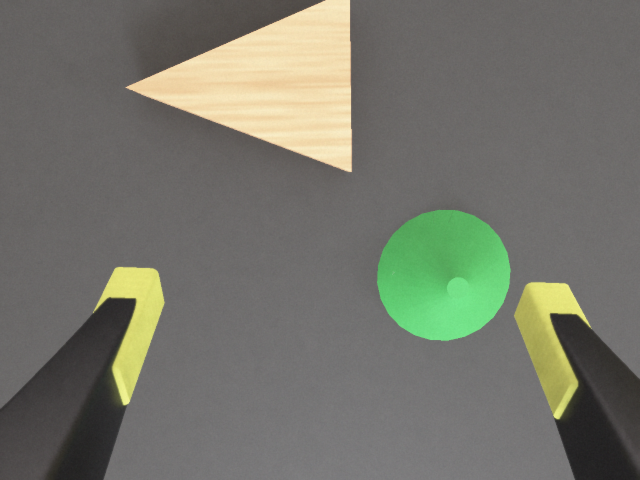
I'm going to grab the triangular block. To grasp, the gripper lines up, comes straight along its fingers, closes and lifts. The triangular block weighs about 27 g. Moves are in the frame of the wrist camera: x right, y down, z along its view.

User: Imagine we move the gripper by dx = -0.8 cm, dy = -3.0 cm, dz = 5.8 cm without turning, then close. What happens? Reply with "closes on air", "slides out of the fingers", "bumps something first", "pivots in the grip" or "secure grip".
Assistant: closes on air

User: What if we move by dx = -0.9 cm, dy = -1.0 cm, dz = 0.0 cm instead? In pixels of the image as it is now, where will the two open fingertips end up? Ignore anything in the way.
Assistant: (124, 242) and (481, 255)

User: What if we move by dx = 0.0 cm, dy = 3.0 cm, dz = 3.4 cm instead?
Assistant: (197, 379) and (475, 388)

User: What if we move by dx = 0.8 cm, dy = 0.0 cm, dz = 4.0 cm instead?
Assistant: (228, 274) and (494, 284)
